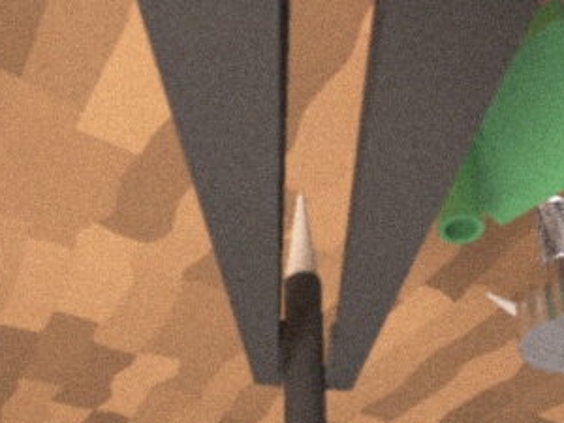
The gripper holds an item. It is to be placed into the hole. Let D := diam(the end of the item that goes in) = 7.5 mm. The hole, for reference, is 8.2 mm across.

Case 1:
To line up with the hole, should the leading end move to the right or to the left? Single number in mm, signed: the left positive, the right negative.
-39.1
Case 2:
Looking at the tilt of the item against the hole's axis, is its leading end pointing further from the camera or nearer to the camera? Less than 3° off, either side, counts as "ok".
further
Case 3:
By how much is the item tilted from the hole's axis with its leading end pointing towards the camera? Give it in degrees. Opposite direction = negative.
-3.6
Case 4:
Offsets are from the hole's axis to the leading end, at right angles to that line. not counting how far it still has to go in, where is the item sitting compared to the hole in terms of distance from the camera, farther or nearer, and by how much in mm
nearer, 15.9 mm
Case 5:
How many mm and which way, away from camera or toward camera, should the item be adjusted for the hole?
15.9 mm away from the camera.
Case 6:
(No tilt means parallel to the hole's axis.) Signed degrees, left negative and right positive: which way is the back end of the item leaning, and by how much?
+3.0°
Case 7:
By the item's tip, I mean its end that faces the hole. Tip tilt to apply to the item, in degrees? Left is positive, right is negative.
-3.0°
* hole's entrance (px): (460, 229)
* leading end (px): (301, 196)
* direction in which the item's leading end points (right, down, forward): [-0.02, -0.84, 0.54]
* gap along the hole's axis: 1.2 mm
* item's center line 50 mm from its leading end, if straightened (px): (293, 377)
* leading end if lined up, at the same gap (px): (461, 233)
